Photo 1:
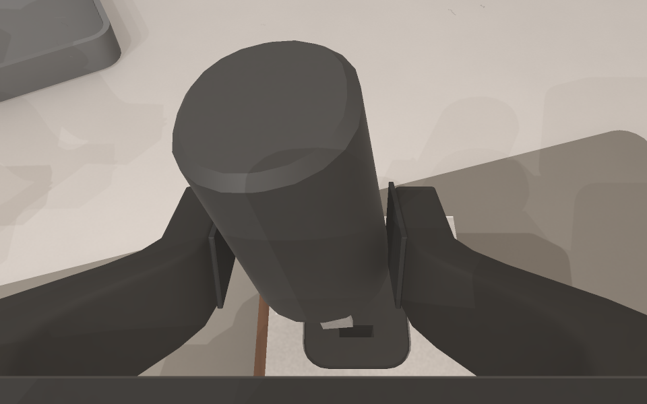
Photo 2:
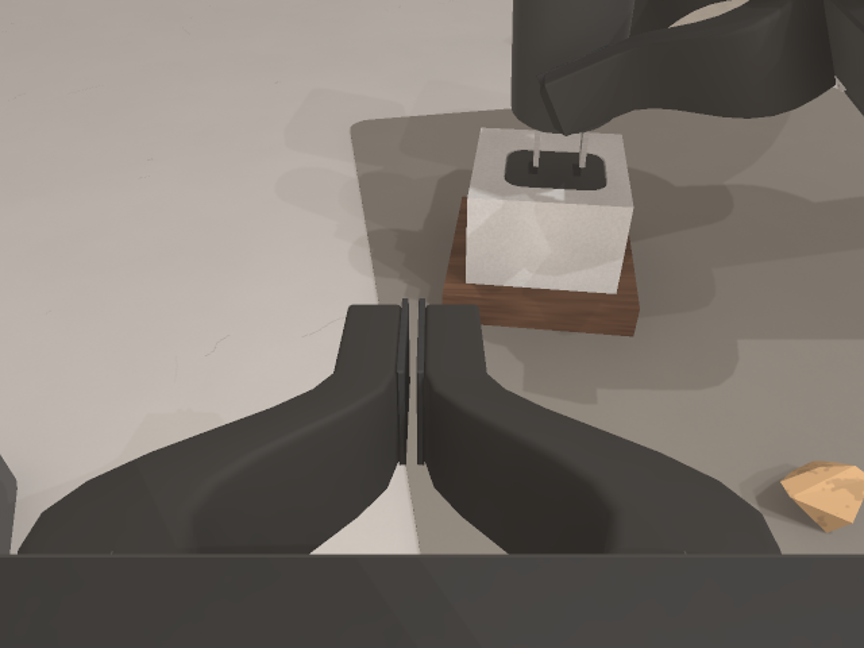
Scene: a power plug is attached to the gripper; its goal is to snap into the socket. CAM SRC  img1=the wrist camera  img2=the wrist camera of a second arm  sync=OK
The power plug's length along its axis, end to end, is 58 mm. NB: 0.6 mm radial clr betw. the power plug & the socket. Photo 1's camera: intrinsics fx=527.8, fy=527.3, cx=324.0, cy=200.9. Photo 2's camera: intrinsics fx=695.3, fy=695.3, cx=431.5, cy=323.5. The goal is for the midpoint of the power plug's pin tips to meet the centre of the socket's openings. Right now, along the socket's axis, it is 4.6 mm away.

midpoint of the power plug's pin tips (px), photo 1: (337, 297)

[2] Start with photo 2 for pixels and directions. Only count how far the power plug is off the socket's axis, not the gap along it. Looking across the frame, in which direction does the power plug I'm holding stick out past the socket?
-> To the right.

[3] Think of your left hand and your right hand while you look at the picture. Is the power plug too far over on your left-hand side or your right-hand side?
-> It's too far over on the right-hand side.

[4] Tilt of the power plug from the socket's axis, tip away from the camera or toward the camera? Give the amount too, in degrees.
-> away, 11.0 degrees

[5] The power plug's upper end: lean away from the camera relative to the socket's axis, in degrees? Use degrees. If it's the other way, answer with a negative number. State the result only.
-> -11.0
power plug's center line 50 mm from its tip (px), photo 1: (278, 144)
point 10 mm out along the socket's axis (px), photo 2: (559, 136)

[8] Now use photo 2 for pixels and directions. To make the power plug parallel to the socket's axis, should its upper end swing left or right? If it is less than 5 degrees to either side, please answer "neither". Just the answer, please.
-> neither
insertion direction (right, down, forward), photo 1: [0.00, 0.57, 0.82]
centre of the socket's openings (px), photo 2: (555, 168)
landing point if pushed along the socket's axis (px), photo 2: (557, 175)
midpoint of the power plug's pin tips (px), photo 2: (558, 160)
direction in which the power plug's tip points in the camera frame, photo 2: [0.07, 0.63, 0.77]

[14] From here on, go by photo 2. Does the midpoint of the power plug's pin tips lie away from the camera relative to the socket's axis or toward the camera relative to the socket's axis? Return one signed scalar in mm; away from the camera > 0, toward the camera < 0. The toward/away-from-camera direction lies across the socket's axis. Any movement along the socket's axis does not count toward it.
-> -4.0

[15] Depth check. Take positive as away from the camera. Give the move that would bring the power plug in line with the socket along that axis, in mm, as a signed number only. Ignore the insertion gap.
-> +4.0
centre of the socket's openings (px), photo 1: (355, 304)
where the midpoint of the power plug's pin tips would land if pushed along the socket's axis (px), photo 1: (337, 306)
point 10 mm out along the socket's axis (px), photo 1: (357, 284)
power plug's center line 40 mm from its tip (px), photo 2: (571, 23)

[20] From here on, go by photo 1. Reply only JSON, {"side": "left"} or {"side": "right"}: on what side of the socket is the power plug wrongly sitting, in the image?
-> {"side": "left"}
